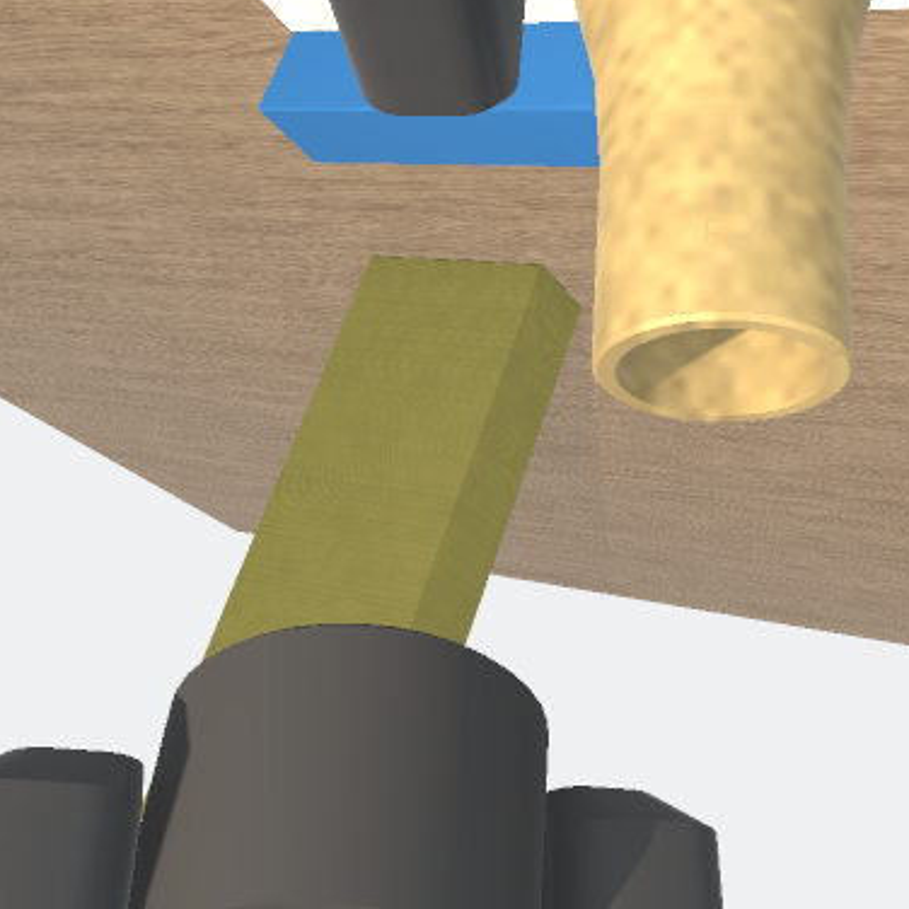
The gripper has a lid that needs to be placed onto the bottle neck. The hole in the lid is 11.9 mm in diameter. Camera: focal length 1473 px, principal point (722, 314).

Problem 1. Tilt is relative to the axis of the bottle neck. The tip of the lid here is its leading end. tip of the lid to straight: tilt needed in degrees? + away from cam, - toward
-20°

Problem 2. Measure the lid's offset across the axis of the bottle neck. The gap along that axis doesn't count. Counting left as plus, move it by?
-13.8 mm

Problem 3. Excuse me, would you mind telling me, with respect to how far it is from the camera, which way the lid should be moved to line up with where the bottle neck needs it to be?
Nearer the camera

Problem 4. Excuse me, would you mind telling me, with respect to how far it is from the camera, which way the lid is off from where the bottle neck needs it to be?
Too far from the camera

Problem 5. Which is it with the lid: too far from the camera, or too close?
Too far from the camera, 15.1 mm.
